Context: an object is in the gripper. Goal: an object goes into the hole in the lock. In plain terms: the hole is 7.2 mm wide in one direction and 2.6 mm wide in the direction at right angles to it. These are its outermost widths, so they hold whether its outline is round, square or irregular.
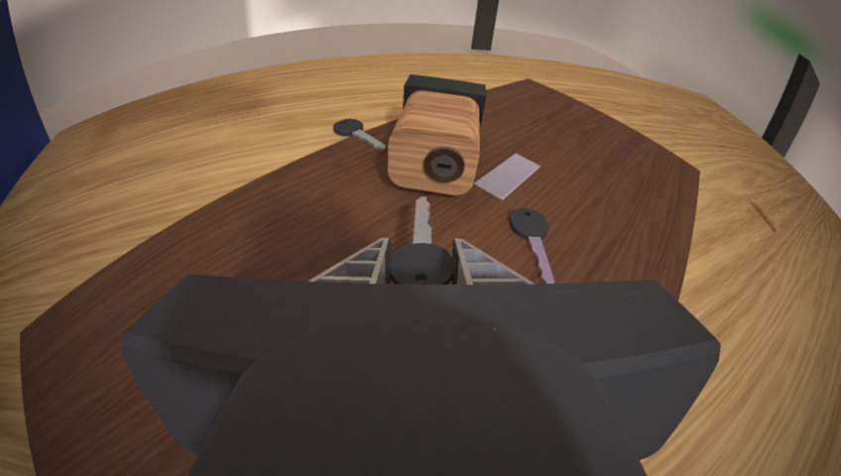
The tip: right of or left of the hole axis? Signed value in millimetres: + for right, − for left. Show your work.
Tip at (424, 198), hole at (444, 166)
Gap along the axis ≈ 23.7 mm
Pushed straight in, it lands at (430, 169)
Its miss has a component of 12.9 px left
Scale that way ≈ 1.98 px/mm
Offset = 12.9 / 1.98 = 6.5 mm
Answer: -6.5
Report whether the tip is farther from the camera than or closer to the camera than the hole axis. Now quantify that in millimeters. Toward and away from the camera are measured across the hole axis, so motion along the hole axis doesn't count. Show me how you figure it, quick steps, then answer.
Tip at (424, 198), hole at (444, 166)
Gap along the axis ≈ 23.7 mm
Pushed straight in, it lands at (430, 169)
Its miss has a component of 6.2 px farther from the camera
Scale that way ≈ 1.63 px/mm
Offset = 6.2 / 1.63 = 3.8 mm
Answer: Farther, 3.8 mm
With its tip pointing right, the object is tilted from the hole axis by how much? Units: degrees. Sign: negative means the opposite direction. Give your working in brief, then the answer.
Tip at (424, 198)
50 mm back along its center line: (421, 280)
If it were straight, that would be at (405, 288)
The difference has a component of 14.3 px right
At about 2.91 px/mm, that's 14.3 / 2.91 = 4.9 mm
Its back end leans asin(4.9 / 50) = 6° that way, so its tip points left
Answer: -6
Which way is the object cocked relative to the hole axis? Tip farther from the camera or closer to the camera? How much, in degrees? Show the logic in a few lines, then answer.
Tip at (424, 198)
50 mm back along its center line: (421, 280)
If it were straight, that would be at (405, 288)
The difference has a component of 9.4 px closer to the camera
At about 1.69 px/mm, that's 9.4 / 1.69 = 5.6 mm
Its back end leans asin(5.6 / 50) = 6° that way, so its tip points farther from the camera
Answer: Farther, 6°
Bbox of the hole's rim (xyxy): [436, 163, 451, 169]
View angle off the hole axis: 33°
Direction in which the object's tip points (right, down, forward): [0.03, -0.64, 0.77]
